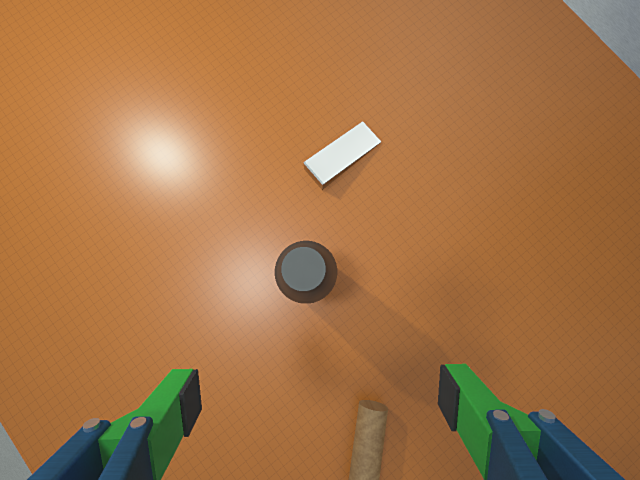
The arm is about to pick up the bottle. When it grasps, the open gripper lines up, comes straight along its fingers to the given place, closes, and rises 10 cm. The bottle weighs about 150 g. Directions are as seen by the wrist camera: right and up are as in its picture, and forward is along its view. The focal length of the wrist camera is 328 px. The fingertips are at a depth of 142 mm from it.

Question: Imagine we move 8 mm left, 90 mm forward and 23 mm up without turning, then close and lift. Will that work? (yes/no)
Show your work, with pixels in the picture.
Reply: Open fingertips: (235, 298) and (380, 296)
Their height above the table: 116 mm
Way in: clear.
The fingers overlap it by 12 mm from their tips.
They meet a corner or a slope.
That's too steep for friction to hold.
Answer: no
